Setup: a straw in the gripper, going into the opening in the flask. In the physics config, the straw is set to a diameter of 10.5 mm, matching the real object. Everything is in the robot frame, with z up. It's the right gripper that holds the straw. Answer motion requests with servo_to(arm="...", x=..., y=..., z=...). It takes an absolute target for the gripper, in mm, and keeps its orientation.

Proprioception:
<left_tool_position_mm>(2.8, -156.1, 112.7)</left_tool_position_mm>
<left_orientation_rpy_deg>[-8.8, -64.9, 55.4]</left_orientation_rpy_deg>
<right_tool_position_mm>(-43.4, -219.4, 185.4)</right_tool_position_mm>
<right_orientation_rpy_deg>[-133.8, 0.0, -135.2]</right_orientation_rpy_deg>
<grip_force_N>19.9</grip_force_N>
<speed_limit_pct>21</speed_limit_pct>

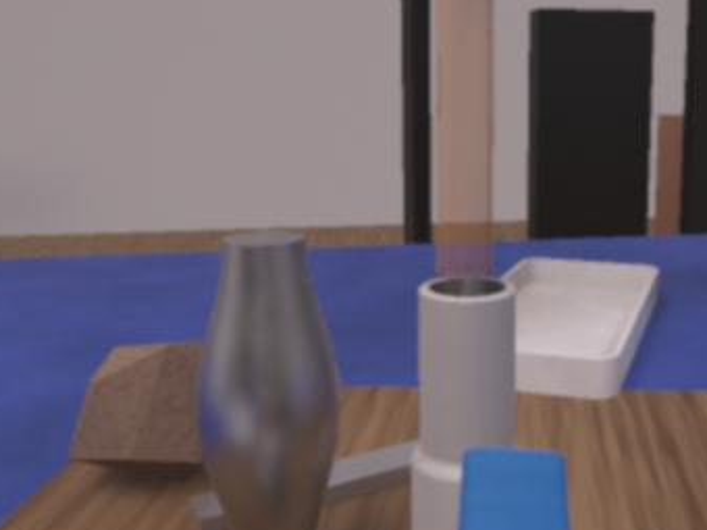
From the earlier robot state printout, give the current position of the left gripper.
(2.8, -156.1, 112.7)
